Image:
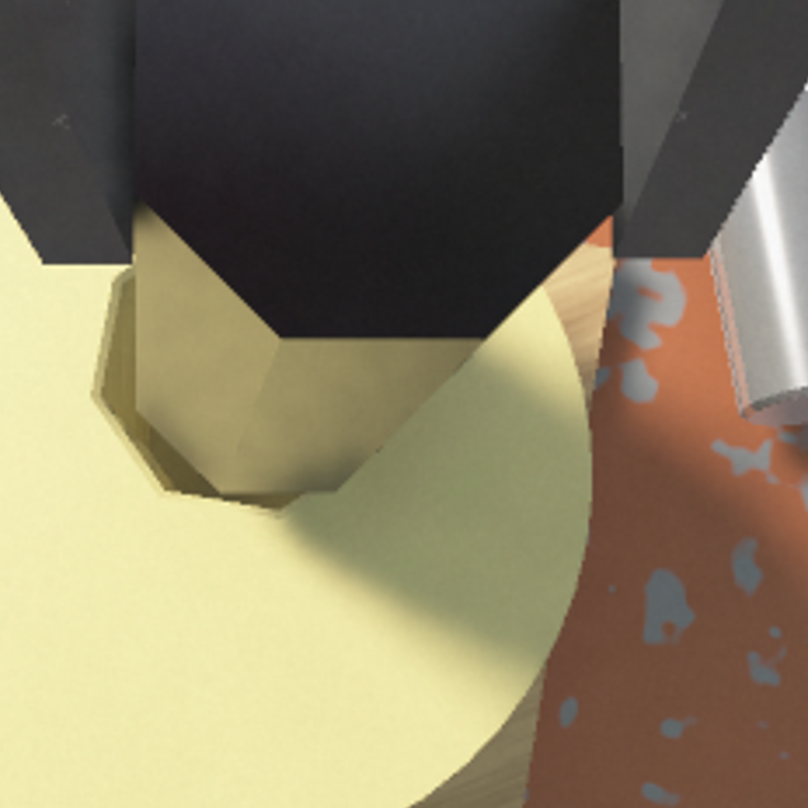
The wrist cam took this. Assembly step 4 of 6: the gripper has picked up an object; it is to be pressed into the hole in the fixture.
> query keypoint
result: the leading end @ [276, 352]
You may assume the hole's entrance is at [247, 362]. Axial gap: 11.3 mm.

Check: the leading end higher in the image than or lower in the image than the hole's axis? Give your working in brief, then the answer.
Leading end at [276, 352], hole at [247, 362]
Gap along the axis ≈ 11.3 mm
Pushed straight in, it lands at [282, 368]
Its miss has a component of 5.9 px down in the image
Scale that way ≈ 8.2 px/mm
Offset = 5.9 / 8.2 = 0.7 mm
So: lower

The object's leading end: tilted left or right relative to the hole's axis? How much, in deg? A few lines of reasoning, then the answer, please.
Leading end at [276, 352]
50 mm back along its center line: [308, 276]
If it were straight, that would be at [245, 265]
The difference has a component of 62.8 px right
At about 10.6 px/mm, that's 62.8 / 10.6 = 5.9 mm
Its rear end leans asin(5.9 / 50) = 7° that way, so its leading end points left
So: 7° left

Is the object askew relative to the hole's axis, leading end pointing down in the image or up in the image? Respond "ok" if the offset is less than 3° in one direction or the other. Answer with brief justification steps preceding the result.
Leading end at [276, 352]
50 mm back along its center line: [308, 276]
If it were straight, that would be at [245, 265]
The difference has a component of 10.8 px down in the image
At about 10.42 px/mm, that's 10.8 / 10.42 = 1.0 mm
Its rear end leans asin(1.0 / 50) = 1° that way, so its leading end points up in the image
So: ok
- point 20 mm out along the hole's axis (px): [234, 333]
